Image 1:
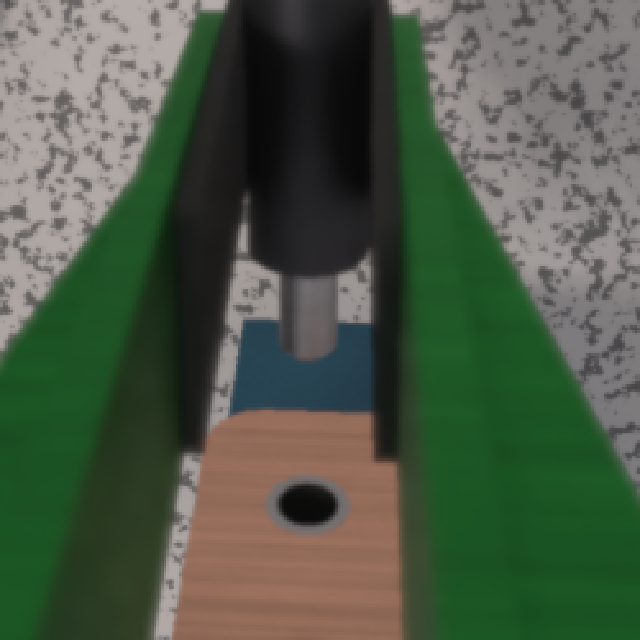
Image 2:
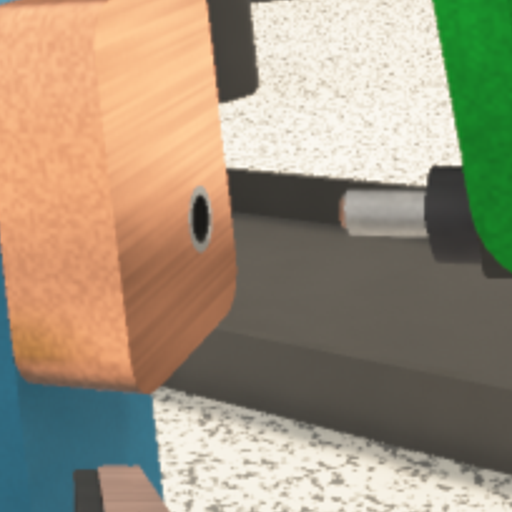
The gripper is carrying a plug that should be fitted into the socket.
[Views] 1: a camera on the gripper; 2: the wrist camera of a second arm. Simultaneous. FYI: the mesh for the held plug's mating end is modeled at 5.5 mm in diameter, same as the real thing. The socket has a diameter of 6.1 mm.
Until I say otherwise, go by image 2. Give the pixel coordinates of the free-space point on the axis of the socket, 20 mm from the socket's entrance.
(354, 222)
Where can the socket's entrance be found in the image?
(200, 218)
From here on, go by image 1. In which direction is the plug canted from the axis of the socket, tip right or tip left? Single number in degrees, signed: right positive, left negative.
0
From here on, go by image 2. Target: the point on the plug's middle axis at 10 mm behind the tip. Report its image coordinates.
(427, 213)
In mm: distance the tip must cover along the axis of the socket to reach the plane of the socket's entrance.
18.8 mm
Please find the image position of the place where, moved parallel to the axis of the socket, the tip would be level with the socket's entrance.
(199, 208)
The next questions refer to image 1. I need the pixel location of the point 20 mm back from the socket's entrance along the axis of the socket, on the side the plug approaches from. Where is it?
(308, 329)
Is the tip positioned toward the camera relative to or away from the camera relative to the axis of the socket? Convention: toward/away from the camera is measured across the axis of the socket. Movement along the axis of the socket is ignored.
Toward
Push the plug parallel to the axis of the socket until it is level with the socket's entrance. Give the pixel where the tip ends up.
(307, 513)
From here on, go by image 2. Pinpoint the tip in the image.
(343, 211)
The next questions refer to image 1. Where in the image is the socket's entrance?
(307, 504)
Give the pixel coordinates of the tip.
(308, 348)
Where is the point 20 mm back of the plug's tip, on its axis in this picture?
(308, 156)
